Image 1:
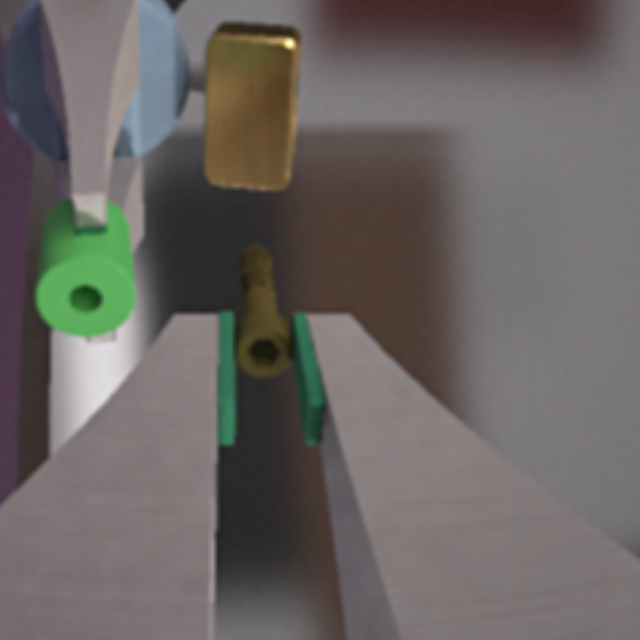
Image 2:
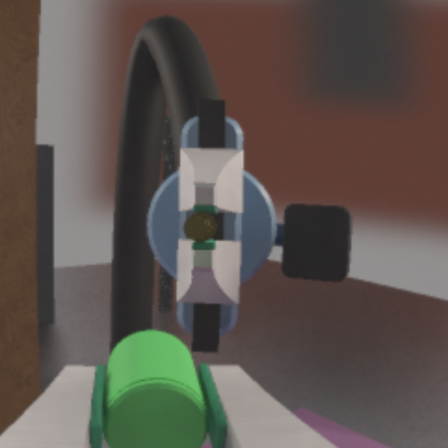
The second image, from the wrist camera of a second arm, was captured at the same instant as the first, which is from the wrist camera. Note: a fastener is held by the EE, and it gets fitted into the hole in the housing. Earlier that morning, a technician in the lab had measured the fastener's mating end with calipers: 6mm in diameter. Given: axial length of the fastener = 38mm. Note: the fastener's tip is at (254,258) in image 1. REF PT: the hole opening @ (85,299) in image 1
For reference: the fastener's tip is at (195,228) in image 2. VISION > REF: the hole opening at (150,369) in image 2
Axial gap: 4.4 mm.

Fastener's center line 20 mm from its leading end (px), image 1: (258,301)
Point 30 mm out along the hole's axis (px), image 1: (86,398)
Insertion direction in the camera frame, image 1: [-0.16, -0.50, 0.85]
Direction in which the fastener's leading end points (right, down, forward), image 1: [0.00, -0.33, 0.94]
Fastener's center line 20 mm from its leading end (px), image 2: (199,227)
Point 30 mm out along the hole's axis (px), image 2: (145,324)
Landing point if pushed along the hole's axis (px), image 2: (197,231)
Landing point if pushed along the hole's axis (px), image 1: (250,247)
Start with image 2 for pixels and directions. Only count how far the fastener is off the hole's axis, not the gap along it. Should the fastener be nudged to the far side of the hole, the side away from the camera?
Yes
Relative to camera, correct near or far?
Far
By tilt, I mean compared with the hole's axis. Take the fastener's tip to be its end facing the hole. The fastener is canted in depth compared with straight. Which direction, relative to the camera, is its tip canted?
Toward the camera
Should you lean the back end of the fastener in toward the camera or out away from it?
toward
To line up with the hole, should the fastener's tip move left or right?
Left
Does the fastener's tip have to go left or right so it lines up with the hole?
Left
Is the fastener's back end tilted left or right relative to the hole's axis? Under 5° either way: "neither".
Right
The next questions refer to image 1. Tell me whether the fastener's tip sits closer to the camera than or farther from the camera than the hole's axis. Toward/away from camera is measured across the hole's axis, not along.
Closer
